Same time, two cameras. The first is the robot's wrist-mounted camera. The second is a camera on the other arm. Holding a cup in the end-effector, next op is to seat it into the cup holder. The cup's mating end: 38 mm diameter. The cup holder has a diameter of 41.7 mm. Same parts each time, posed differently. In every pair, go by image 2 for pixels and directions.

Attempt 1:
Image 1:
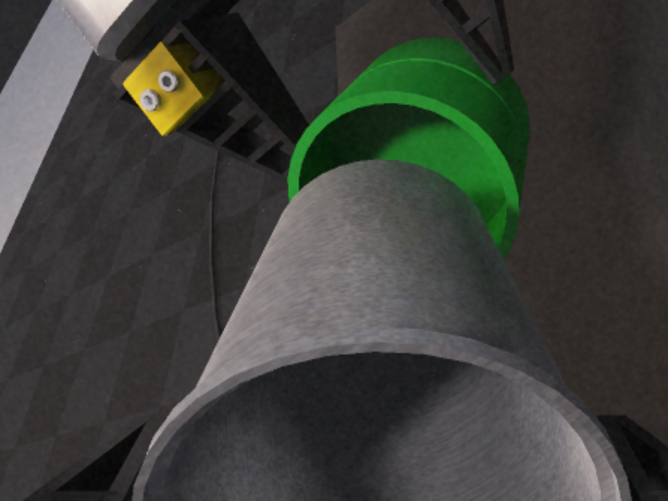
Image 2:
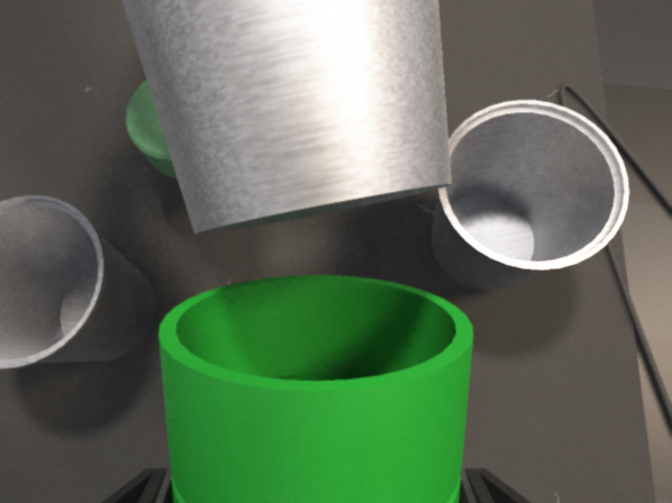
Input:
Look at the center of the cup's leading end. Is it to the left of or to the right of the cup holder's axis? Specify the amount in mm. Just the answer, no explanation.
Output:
Right, 0.9 mm
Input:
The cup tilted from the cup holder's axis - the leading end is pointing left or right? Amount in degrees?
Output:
Right, 11°
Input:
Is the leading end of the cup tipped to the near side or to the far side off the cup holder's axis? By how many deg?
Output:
Near side, 10°
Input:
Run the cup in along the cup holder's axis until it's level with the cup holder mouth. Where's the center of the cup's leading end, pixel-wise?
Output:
[321, 310]
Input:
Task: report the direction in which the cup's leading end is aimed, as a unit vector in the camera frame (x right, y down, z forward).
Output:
[0.19, 0.98, 0.08]
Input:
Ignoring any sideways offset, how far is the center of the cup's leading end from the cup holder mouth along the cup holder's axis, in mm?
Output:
15.9 mm

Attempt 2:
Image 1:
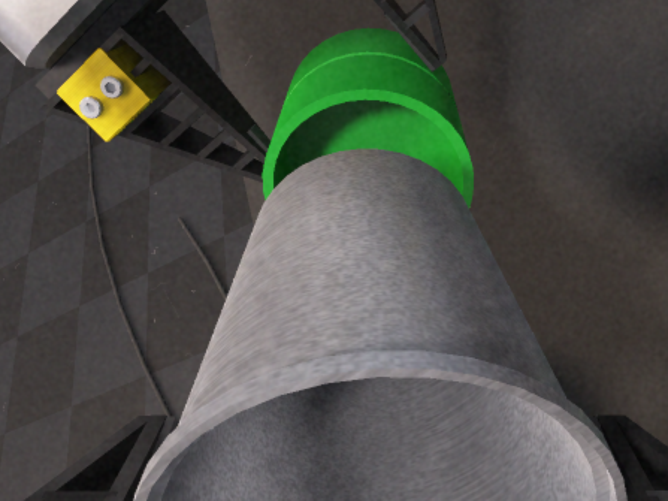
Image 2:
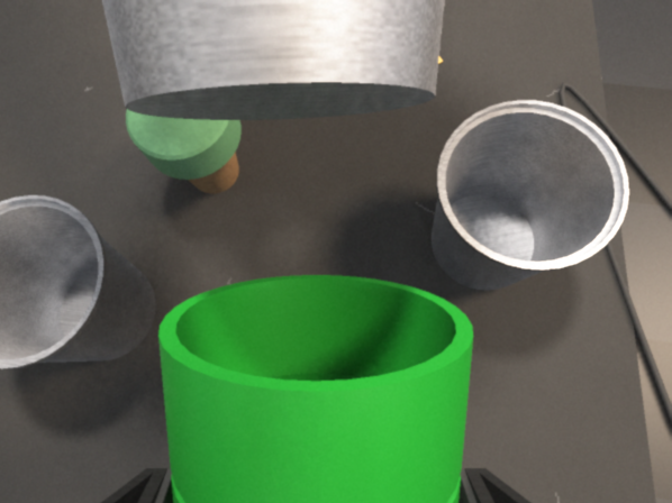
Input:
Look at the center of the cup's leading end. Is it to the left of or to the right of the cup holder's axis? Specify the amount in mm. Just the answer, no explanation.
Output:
Left, 4.4 mm
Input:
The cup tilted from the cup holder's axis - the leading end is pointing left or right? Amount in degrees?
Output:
Right, 2°
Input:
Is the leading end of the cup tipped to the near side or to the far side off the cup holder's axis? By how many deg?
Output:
Near side, 2°
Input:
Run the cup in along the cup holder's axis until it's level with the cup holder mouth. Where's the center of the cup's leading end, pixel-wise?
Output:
[286, 327]
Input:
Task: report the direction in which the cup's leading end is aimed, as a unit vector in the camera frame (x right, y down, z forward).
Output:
[0.04, 0.98, 0.22]
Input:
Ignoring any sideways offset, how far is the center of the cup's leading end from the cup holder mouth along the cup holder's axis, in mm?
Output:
30.4 mm
